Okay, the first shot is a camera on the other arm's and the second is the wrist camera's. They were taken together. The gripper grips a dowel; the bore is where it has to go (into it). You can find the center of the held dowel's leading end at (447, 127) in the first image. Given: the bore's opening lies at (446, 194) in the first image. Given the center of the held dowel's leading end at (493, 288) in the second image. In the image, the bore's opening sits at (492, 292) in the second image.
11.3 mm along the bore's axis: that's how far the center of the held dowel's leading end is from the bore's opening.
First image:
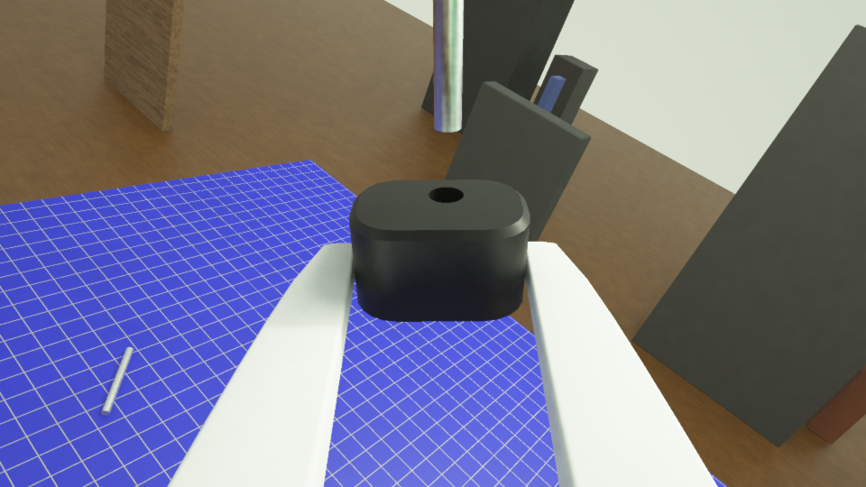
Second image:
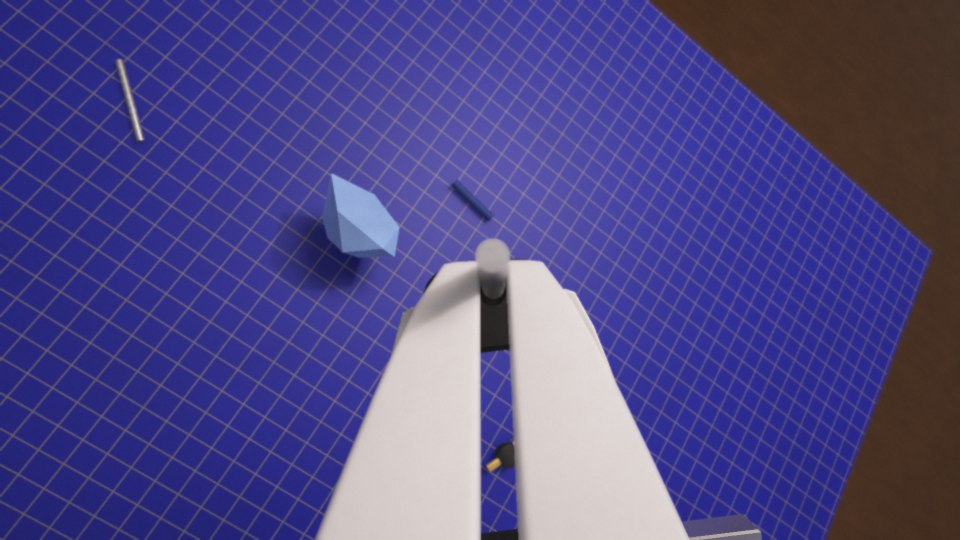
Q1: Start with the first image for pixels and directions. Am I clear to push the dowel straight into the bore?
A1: Yes. It's lined up and straight, so slide it straight in.
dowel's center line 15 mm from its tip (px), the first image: (448, 20)
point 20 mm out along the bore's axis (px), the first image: (446, 67)
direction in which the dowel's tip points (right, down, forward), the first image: [0.00, 0.85, 0.53]
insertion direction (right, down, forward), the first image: [0.00, 0.85, 0.53]
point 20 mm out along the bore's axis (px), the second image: (492, 283)
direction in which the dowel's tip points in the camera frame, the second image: [0.01, 0.11, 0.99]
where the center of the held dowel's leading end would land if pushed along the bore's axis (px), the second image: (493, 292)
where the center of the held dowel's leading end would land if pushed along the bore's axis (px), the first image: (447, 195)
